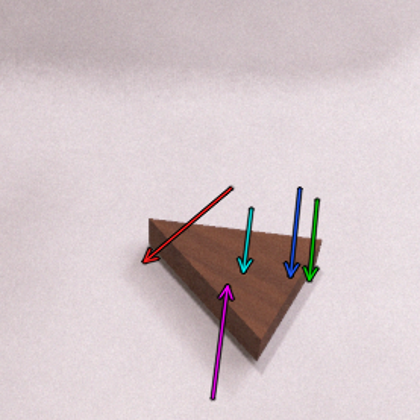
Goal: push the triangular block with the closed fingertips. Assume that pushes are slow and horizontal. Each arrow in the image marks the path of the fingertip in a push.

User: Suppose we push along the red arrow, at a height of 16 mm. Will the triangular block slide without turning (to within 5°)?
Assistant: No.
